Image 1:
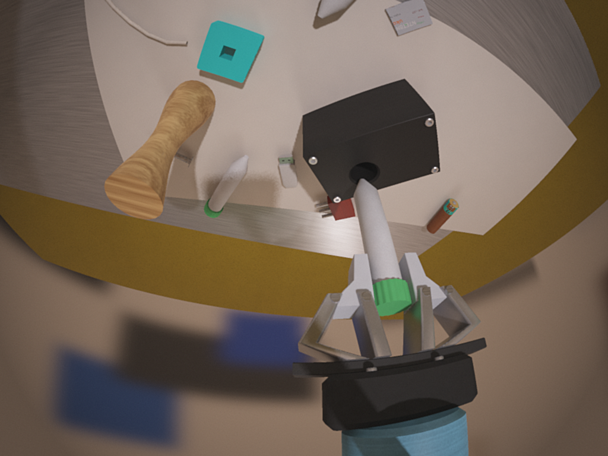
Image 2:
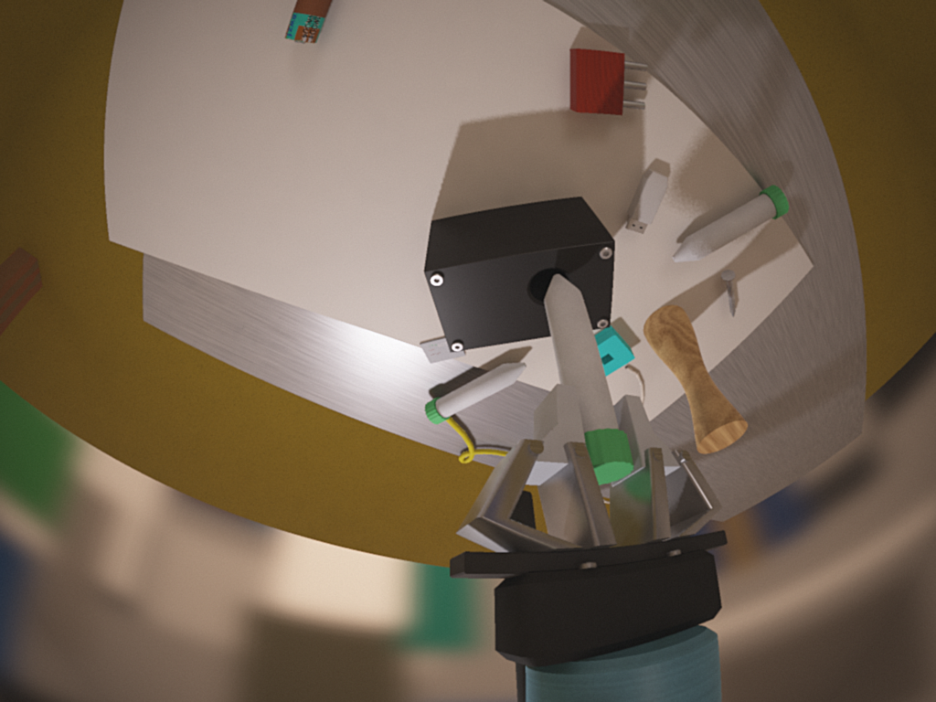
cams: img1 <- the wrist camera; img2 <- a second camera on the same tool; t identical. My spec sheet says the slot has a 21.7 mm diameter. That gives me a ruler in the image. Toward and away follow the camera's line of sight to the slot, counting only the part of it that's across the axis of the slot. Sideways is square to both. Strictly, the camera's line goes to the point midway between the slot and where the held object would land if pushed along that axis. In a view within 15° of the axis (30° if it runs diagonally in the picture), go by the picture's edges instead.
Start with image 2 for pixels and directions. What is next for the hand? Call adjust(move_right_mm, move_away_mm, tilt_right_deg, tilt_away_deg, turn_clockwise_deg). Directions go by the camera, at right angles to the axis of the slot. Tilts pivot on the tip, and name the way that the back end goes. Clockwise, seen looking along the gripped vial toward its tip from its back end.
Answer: adjust(-5.1, 4.8, 3, -5, 0)
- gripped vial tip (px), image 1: (362, 180)
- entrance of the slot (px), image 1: (364, 174)
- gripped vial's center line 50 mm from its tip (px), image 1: (374, 229)
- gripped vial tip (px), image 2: (557, 277)
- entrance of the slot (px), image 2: (550, 287)
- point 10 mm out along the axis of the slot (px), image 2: (554, 298)
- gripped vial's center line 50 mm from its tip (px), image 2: (576, 352)
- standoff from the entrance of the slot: 0 mm
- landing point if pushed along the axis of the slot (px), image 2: (557, 277)
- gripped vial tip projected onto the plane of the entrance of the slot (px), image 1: (362, 180)
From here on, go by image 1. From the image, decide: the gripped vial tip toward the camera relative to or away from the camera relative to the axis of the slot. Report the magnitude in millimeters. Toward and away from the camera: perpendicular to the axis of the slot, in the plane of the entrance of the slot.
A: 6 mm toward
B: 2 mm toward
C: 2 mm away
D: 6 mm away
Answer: D
